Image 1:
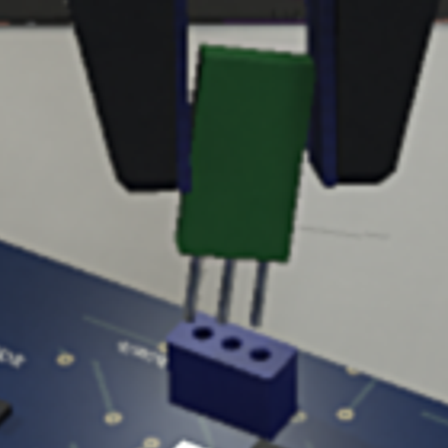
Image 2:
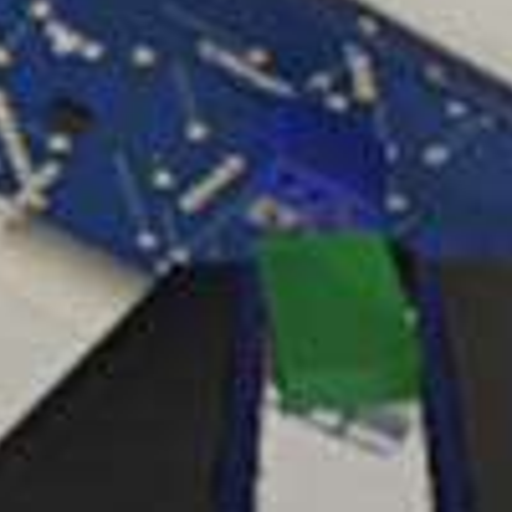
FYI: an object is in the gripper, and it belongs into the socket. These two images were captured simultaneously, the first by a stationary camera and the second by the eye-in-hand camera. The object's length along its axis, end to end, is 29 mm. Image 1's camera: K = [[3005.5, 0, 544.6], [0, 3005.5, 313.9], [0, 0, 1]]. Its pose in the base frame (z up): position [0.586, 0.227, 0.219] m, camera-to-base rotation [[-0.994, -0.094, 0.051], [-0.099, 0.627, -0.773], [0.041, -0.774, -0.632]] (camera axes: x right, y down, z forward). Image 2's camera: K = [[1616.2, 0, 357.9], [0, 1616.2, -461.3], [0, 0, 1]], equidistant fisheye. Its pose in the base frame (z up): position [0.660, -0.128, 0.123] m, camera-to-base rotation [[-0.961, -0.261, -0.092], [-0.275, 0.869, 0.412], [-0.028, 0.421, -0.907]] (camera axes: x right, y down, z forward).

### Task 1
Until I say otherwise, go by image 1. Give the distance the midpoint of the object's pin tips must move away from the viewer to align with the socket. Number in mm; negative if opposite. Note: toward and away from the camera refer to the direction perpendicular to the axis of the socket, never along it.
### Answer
-0.6

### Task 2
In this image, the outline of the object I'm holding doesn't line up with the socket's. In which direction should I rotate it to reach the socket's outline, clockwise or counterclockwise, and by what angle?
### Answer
Clockwise, 37°.

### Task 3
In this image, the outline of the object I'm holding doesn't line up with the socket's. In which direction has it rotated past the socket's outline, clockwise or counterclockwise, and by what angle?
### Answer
Counterclockwise, 37°.

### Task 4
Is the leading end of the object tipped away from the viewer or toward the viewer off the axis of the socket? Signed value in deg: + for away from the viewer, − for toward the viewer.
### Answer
-19
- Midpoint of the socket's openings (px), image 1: (231, 343)
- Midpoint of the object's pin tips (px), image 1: (222, 323)
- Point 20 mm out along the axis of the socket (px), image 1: (226, 190)
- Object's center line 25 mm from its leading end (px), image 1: (252, 94)
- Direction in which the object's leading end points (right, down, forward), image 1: [-0.16, 0.93, 0.33]
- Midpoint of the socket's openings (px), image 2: (317, 198)
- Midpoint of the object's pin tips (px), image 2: (307, 211)
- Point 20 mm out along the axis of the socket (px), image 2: (307, 361)
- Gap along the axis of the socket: 2.3 mm
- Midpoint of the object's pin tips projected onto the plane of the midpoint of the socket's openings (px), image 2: (308, 193)
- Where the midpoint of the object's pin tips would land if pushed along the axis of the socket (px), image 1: (222, 340)

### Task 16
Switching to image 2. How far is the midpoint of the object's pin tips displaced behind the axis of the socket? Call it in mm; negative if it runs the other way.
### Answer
-0.6
